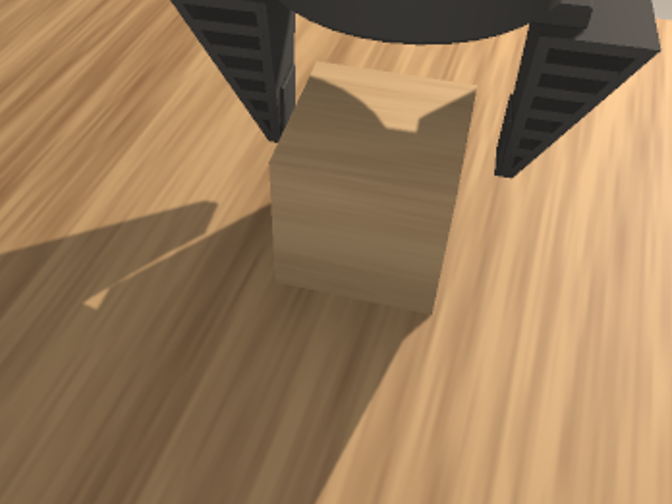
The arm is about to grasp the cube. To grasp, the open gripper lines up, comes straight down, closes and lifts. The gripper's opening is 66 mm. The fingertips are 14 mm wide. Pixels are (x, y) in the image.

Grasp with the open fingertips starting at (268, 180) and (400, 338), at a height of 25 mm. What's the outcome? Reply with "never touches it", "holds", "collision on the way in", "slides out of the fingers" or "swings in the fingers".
collision on the way in
